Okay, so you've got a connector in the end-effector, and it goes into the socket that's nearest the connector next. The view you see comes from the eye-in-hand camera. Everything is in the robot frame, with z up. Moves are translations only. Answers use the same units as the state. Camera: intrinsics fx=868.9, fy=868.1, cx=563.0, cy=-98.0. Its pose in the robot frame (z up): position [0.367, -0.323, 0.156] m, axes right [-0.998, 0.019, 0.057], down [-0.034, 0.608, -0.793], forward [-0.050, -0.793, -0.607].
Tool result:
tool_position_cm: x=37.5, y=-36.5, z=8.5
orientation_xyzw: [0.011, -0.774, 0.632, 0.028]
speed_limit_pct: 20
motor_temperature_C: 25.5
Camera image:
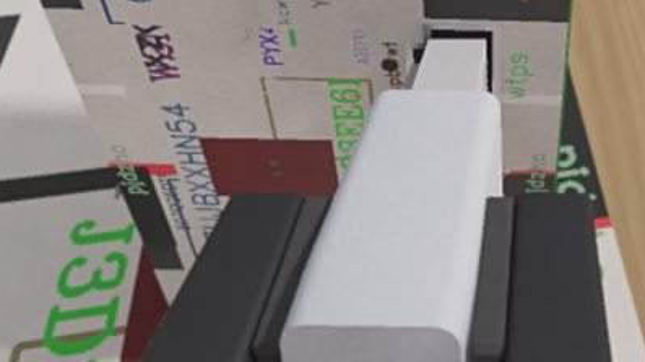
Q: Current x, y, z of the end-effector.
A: x=37.5, y=-36.5, z=8.5
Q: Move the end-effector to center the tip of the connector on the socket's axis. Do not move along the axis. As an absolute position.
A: x=37.5, y=-36.5, z=8.6
